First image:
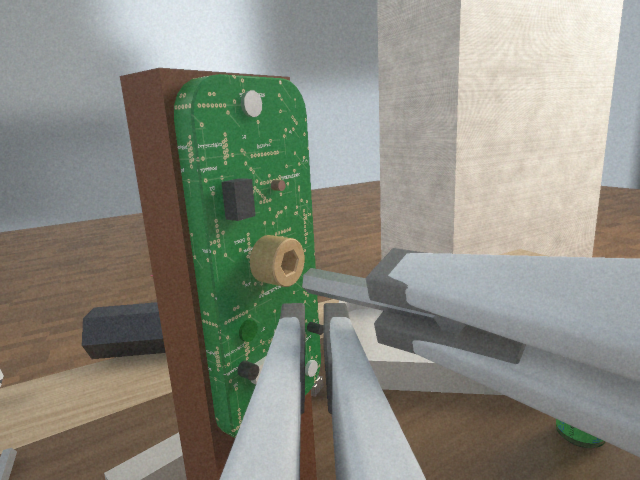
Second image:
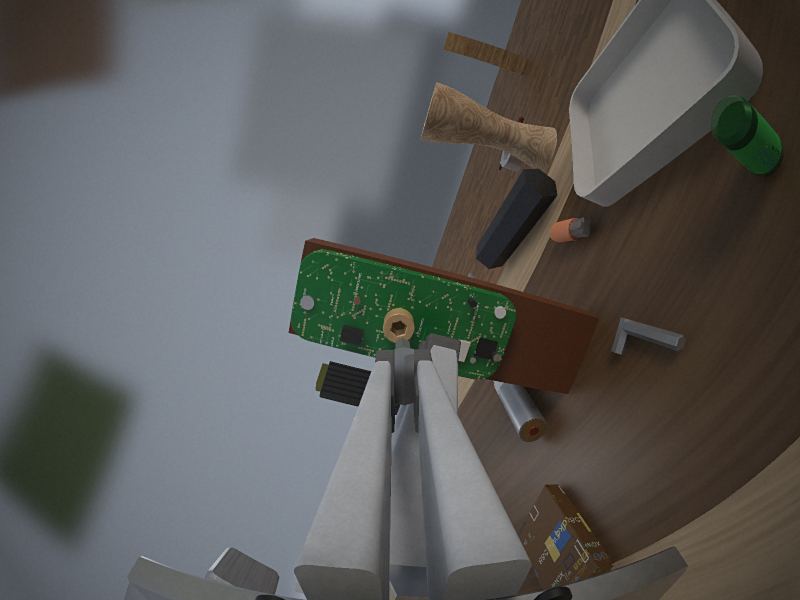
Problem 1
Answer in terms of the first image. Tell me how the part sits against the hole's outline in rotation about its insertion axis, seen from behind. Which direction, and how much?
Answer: Counterclockwise, 15 degrees
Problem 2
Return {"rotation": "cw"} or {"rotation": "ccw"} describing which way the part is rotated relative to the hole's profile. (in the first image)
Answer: {"rotation": "ccw"}
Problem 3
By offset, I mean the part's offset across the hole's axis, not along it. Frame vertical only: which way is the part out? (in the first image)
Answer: Toward the bottom
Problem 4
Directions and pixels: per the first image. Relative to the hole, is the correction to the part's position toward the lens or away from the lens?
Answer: Away from the lens
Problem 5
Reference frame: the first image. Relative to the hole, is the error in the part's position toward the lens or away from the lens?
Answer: Toward the lens
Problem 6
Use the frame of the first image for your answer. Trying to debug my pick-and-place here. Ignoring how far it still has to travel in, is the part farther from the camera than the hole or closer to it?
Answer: Closer
